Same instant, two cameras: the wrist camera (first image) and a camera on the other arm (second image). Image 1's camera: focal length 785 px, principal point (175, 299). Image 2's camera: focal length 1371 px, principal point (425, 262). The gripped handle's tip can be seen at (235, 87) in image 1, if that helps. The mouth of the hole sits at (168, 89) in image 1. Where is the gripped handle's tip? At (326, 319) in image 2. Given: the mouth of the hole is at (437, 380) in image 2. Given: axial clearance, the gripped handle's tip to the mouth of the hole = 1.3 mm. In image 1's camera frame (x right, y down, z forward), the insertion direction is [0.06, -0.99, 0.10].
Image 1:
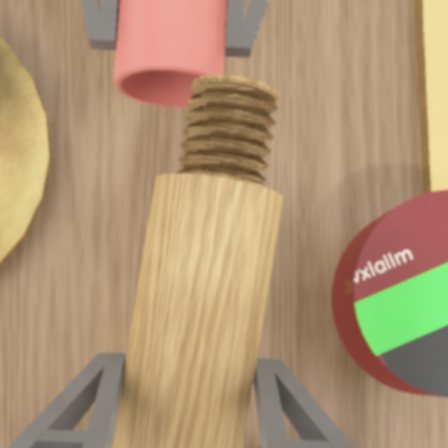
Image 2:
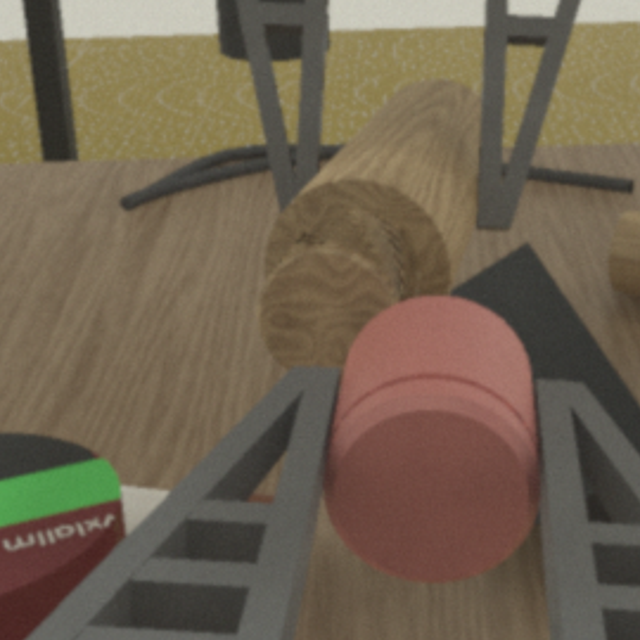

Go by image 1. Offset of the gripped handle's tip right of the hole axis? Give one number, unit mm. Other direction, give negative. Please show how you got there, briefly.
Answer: Leading end at (235, 87), hole at (168, 89)
Gap along the axis ≈ 1.3 mm
Pushed straight in, it lands at (236, 80)
Its miss has a component of 67.3 px right
Scale that way ≈ 5.58 px/mm
Offset = 67.3 / 5.58 = 12.1 mm
Final answer: +12.1

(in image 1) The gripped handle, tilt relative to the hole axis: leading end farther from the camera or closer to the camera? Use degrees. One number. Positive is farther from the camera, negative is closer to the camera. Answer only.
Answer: -5

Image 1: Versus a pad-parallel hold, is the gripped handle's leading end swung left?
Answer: No

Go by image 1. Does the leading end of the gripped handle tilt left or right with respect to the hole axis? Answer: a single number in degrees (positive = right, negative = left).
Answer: +6

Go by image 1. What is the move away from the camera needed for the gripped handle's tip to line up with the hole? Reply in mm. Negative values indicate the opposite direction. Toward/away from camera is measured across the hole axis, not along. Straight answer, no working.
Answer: +5.9
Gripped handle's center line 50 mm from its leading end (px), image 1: (189, 369)
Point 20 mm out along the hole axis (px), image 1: (160, 196)
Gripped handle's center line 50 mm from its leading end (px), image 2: (396, 207)
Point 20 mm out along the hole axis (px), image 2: (441, 306)
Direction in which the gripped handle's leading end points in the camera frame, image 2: [-0.13, 0.28, -0.95]
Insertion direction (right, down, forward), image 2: [-0.03, 0.36, -0.93]
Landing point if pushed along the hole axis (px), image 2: (325, 324)
